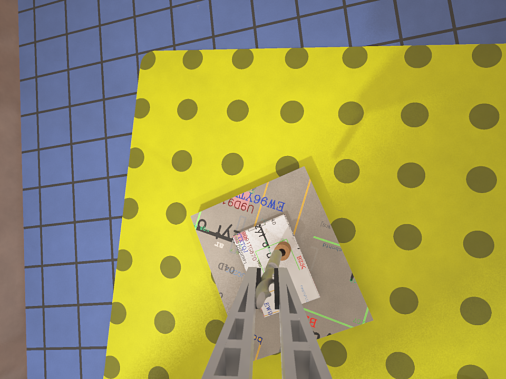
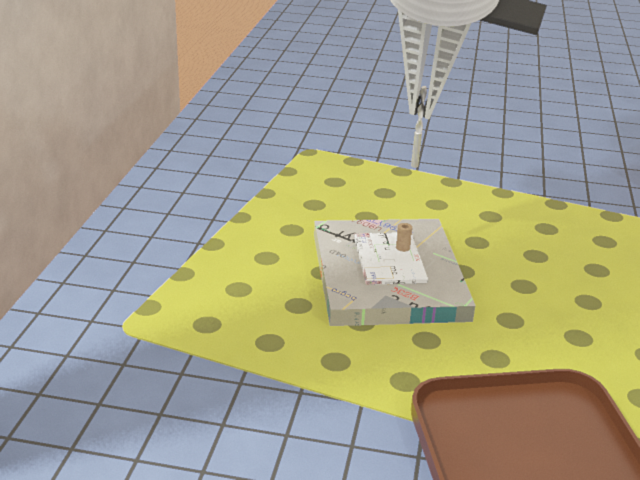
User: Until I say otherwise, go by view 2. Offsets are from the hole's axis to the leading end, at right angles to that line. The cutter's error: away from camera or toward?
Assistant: Away from the camera.
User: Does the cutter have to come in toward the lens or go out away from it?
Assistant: in
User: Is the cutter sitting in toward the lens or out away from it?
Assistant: out
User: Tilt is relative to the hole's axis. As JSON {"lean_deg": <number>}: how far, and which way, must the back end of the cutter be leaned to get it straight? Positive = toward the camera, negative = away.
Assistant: {"lean_deg": -3.4}
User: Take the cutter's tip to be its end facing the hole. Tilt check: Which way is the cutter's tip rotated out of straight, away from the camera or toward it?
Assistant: The tip is rotated 3.4° away from the camera.
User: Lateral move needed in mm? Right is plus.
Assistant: -3 mm
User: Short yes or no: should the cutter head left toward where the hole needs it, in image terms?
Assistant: Yes
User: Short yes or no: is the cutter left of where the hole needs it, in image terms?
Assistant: No
